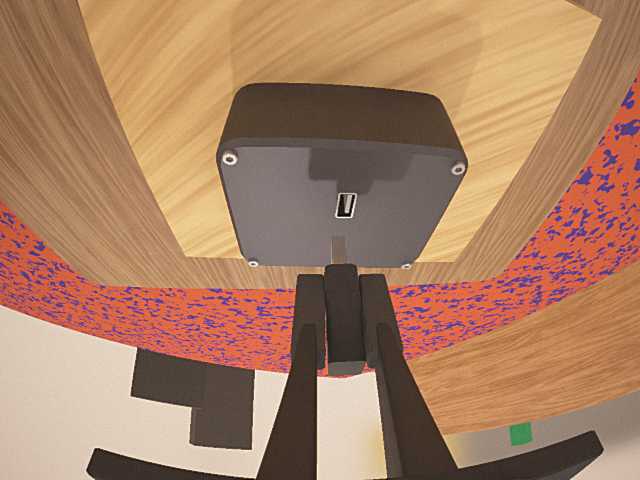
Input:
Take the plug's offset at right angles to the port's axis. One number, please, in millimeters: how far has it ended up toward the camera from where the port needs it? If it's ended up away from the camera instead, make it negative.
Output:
-10 mm

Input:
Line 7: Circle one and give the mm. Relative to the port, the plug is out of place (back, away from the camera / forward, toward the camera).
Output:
Back, away from the camera, 10 mm

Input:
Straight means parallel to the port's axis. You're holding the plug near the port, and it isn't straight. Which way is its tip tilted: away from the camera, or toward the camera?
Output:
away

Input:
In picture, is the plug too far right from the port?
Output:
No

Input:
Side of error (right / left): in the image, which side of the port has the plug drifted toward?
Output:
Left

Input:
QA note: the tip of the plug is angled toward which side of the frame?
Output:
Left

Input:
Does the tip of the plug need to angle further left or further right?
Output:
Further right

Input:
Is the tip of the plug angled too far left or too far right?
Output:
Too far left
